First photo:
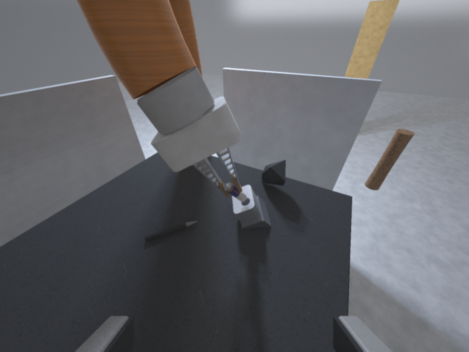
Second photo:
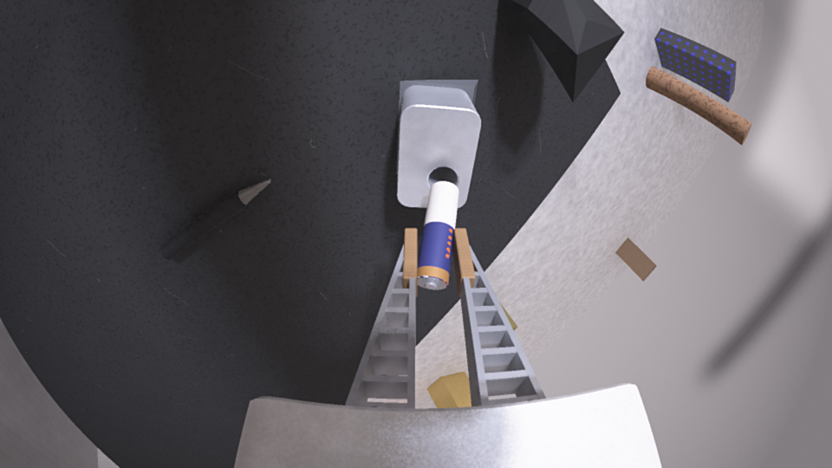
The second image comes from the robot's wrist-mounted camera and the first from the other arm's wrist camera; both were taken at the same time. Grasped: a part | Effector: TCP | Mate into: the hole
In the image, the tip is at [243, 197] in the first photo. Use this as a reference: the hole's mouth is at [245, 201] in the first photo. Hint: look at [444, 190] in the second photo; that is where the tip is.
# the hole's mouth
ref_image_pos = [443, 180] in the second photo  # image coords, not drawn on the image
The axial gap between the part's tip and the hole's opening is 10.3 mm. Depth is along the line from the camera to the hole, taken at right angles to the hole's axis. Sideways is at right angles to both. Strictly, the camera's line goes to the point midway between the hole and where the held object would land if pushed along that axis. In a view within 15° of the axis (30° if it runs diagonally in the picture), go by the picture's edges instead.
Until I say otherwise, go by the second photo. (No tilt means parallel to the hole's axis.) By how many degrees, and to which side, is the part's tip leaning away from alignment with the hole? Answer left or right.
12 degrees, right
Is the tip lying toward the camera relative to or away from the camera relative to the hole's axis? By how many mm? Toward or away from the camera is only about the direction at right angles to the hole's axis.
0.6 mm toward
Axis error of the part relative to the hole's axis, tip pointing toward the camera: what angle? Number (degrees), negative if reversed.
15
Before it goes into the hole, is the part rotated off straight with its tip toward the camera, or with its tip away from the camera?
It's rotated with its tip toward the camera.
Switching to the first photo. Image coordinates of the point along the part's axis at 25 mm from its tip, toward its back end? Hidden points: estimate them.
[235, 192]
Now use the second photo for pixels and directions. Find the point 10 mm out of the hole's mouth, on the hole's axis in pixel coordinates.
[444, 191]
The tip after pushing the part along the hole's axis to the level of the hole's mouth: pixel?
[443, 179]
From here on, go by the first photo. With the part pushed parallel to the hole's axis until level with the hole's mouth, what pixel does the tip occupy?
[245, 201]
